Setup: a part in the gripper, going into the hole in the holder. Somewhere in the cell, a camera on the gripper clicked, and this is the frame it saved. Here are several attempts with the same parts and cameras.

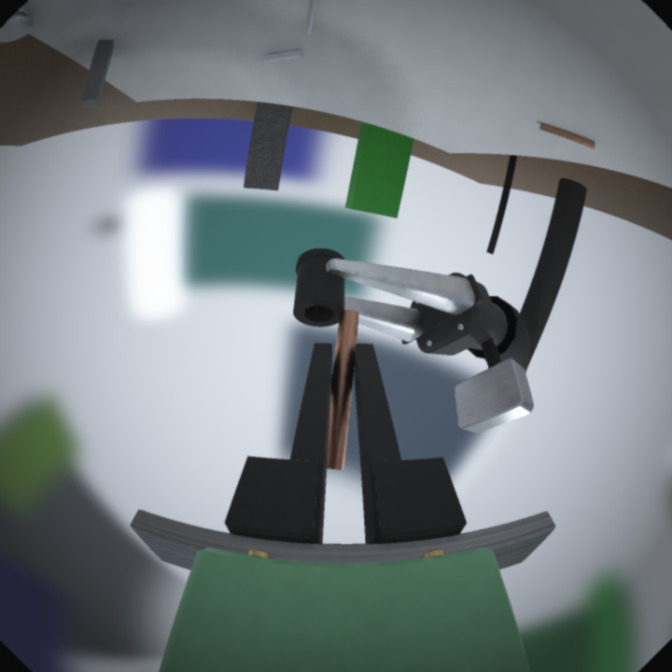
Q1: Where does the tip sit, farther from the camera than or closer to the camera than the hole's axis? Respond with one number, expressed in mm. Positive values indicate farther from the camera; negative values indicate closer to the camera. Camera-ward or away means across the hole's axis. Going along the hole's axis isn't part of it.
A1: -1.8
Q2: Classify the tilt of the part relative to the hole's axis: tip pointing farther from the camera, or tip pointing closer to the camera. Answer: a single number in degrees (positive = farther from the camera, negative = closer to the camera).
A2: -4
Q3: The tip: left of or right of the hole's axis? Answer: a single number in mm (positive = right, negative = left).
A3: 16.9
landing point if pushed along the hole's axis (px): [349, 313]

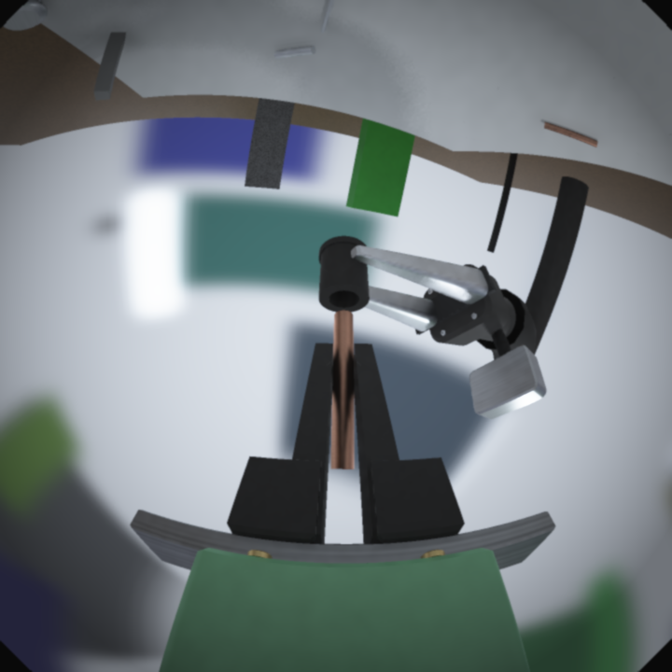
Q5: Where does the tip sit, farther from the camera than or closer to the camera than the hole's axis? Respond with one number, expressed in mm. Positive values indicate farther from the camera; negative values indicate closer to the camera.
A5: 1.8
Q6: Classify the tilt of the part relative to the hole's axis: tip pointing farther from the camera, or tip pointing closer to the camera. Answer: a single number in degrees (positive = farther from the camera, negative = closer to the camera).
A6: 0
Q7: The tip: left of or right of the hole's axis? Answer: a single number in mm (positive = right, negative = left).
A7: -0.2
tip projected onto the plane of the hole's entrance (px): [343, 301]

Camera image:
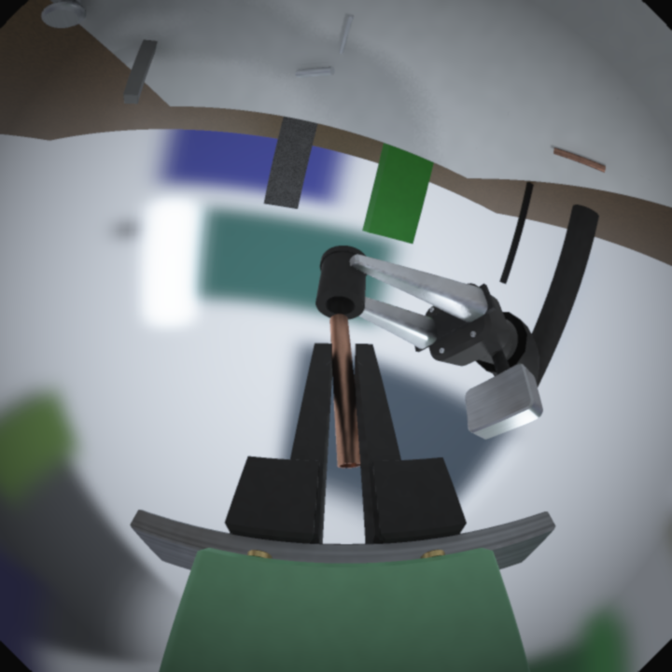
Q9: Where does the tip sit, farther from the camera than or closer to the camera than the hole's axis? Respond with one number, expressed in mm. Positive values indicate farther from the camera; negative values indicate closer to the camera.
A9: 2.1
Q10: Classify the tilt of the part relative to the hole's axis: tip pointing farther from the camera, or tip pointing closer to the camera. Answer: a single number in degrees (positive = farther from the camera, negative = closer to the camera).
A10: 7
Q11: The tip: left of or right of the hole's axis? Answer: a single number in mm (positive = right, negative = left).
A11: 0.2
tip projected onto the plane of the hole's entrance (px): [340, 307]

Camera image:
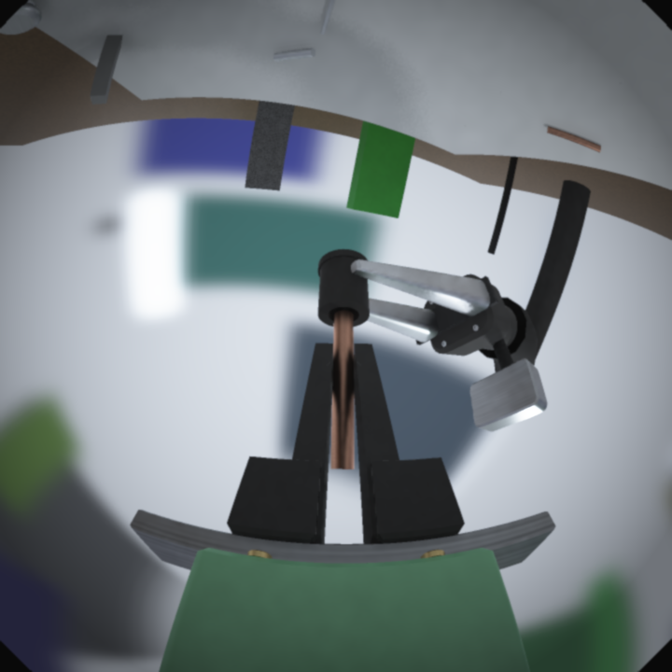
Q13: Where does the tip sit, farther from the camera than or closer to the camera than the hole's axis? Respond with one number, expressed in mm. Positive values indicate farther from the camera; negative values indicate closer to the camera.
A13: 0.0
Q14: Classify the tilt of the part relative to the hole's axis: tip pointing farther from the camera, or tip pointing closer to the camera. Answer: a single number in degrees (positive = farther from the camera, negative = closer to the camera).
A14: 0
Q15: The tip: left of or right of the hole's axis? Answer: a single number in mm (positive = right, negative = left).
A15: 0.0
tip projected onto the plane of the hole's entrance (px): [343, 315]

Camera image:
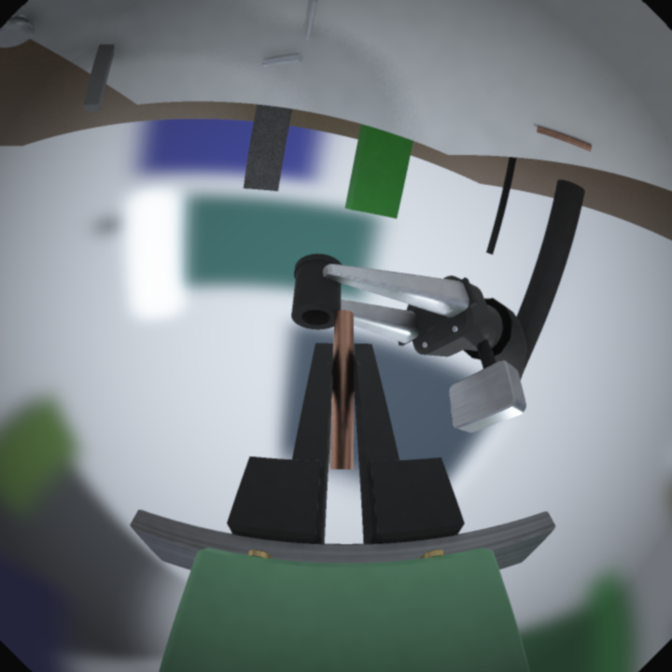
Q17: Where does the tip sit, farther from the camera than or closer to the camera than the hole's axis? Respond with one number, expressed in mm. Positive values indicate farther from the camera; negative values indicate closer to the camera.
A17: -7.5
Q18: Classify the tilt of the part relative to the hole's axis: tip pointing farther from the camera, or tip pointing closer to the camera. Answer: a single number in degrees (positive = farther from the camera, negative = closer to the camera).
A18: -2
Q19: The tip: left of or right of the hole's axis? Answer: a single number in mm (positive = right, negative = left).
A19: 15.8
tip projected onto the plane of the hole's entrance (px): [344, 311]

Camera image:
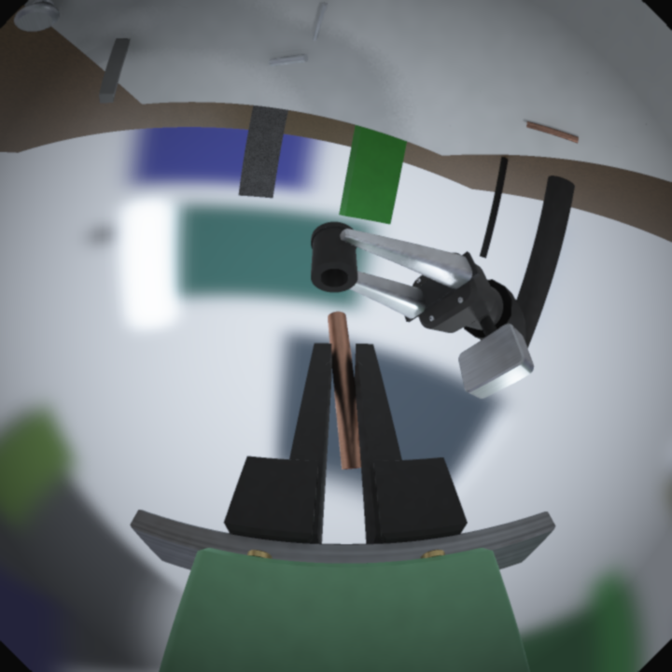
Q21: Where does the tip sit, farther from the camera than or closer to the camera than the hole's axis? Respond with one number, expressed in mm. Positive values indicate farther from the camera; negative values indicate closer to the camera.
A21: 1.4
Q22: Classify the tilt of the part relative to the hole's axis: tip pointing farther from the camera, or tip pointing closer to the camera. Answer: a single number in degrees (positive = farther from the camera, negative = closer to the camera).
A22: 1
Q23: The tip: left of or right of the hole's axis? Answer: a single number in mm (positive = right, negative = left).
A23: 1.3
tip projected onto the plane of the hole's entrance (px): [336, 279]

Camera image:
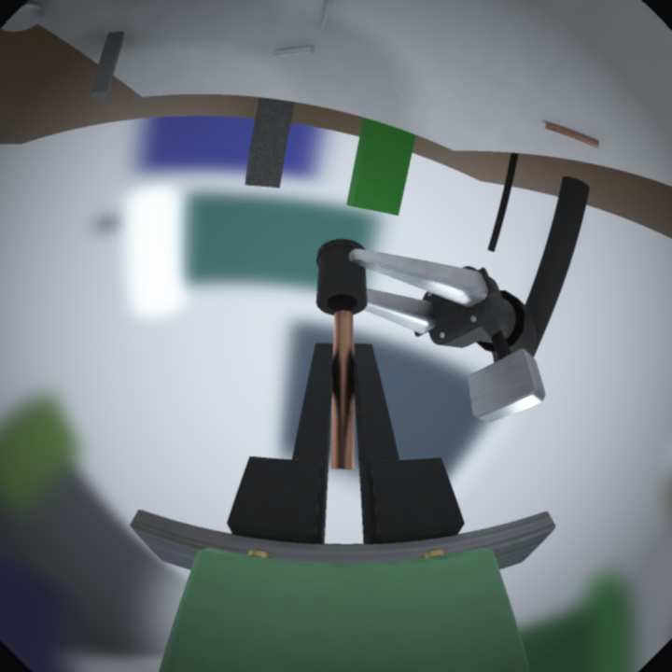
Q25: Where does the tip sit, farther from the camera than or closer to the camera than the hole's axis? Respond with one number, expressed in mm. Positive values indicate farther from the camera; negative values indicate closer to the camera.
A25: 1.6
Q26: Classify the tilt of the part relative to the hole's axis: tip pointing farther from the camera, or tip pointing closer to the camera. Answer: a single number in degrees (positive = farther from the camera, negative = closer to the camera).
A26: 0
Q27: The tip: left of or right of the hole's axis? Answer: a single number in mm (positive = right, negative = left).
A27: 1.1
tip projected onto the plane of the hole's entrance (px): [343, 304]
